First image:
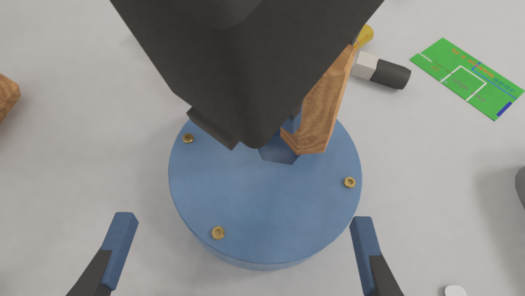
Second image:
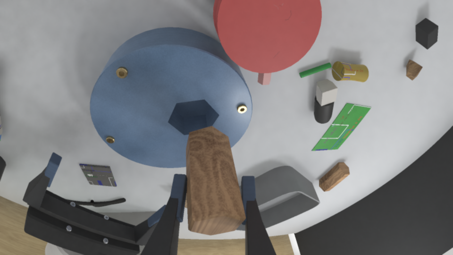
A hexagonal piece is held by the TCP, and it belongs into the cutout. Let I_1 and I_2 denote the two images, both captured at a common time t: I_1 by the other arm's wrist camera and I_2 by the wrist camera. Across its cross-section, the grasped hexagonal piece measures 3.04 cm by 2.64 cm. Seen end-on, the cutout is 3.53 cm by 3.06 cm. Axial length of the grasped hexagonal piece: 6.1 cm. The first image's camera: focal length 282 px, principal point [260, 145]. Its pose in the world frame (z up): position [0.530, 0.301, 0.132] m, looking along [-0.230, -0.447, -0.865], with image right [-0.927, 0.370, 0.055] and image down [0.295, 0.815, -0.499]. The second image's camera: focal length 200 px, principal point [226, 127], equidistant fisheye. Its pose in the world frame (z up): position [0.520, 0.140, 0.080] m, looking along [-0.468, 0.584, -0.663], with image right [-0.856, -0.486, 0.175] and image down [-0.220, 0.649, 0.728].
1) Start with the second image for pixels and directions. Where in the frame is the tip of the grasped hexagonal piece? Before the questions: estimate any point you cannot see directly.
[206, 141]
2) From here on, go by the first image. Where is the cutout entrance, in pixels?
[280, 140]
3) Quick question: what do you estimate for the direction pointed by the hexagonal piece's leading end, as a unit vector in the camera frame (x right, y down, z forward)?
[0.05, 0.53, 0.85]
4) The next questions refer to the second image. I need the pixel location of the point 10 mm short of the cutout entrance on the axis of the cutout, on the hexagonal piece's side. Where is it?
[194, 129]
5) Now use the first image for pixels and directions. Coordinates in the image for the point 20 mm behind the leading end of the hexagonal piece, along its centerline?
[309, 113]
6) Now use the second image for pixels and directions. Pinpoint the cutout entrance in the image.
[193, 118]
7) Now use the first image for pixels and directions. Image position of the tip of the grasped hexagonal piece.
[306, 135]
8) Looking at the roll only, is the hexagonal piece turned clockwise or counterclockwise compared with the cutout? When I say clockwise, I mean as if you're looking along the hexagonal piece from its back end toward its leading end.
Counterclockwise
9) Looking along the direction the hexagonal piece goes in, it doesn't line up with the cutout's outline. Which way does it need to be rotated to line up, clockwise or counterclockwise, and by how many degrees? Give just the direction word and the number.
clockwise 12.4
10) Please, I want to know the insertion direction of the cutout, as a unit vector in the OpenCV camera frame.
[-0.06, 0.50, 0.86]
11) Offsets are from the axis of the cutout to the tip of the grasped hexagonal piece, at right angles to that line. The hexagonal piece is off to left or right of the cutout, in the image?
Right
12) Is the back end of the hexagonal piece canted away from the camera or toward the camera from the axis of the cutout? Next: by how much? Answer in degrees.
0.4 degrees away
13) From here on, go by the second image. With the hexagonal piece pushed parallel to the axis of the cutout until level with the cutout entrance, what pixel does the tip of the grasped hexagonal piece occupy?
[205, 129]
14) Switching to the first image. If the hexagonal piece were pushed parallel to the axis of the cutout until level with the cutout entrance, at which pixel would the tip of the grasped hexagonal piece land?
[302, 144]
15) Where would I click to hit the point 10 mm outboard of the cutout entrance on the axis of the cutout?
[281, 132]
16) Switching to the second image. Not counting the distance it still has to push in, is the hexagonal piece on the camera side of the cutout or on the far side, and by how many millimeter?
On the far side, 12.3 mm.
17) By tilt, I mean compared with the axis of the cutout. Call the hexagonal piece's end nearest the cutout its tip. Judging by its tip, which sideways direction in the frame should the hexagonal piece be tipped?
Left
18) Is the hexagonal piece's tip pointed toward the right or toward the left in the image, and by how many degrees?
Toward the right, 2.0°
